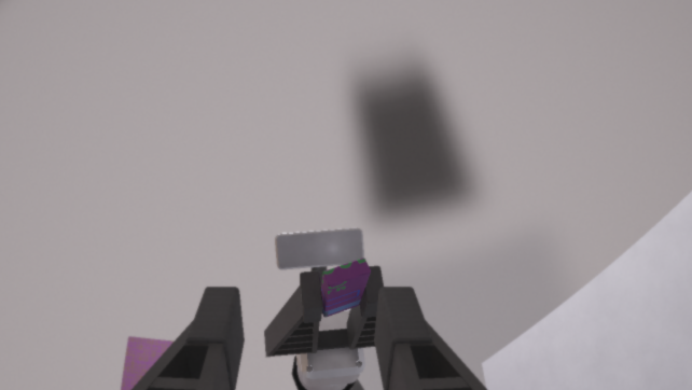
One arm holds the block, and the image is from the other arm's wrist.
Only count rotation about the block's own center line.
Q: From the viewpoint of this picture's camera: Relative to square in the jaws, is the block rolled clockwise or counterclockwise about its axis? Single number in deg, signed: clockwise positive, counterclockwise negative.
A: -15
